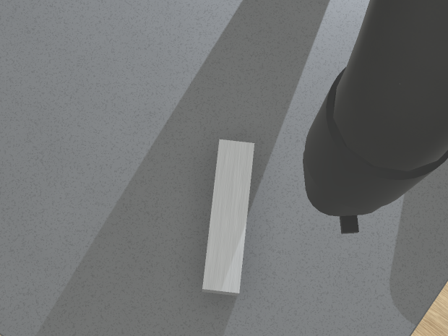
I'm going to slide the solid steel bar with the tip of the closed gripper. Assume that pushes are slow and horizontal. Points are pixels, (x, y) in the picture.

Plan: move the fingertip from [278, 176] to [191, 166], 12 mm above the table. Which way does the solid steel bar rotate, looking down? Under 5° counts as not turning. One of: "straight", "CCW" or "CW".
CCW
